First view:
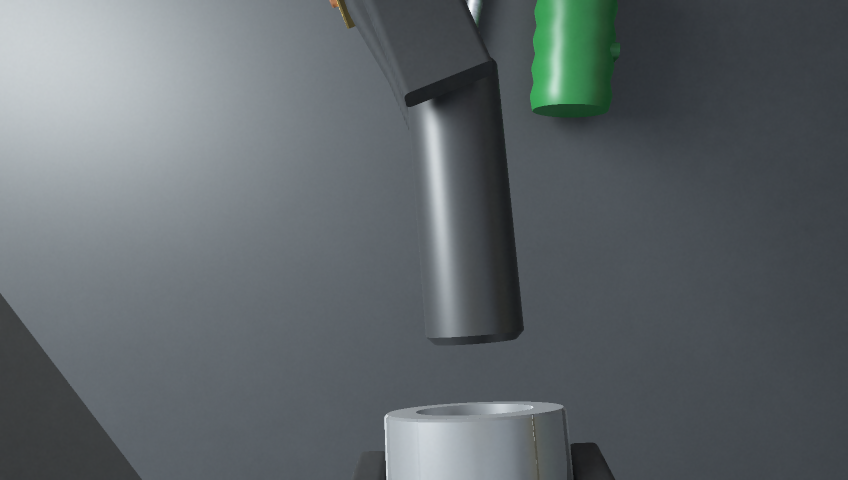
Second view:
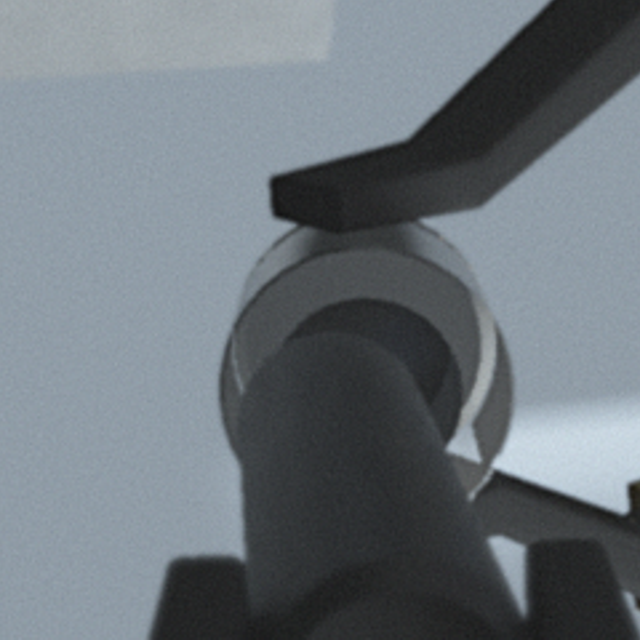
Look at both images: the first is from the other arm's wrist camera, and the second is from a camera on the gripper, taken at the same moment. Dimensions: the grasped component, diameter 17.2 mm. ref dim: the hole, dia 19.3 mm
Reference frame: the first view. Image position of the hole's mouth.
(474, 409)
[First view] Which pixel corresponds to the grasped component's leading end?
(475, 341)
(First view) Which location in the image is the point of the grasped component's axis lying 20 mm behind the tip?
(465, 228)
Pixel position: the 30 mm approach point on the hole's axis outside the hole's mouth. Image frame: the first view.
(462, 232)
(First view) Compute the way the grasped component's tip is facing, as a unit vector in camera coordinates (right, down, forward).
[0.08, 0.99, -0.13]
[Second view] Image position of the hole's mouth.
(366, 393)
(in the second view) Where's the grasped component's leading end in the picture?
(330, 420)
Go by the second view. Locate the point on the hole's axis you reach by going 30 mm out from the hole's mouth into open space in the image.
(372, 506)
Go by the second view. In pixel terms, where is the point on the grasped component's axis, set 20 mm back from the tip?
(351, 504)
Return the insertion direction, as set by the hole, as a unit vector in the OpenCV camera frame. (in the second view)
[0.06, -0.03, 1.00]
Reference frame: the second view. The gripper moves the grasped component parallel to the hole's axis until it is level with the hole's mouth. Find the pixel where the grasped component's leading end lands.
(331, 385)
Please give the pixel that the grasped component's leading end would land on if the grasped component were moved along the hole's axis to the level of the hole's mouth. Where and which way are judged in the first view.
(479, 407)
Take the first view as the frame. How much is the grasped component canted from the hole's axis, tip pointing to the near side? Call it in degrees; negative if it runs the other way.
-5
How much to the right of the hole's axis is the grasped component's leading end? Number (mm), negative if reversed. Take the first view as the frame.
1.0
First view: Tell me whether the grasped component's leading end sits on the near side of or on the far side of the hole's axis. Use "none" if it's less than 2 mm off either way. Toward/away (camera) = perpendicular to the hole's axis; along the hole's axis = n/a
Far side
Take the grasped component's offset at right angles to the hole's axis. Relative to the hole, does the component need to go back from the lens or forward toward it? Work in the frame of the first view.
Forward toward the lens, 3.4 mm.
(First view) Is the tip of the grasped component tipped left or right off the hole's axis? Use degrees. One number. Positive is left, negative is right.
-1
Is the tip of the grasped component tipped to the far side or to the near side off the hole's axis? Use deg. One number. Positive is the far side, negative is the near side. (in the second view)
-1
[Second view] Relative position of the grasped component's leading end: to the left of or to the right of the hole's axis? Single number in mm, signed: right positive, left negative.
-3.5
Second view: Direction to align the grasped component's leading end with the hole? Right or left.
Right
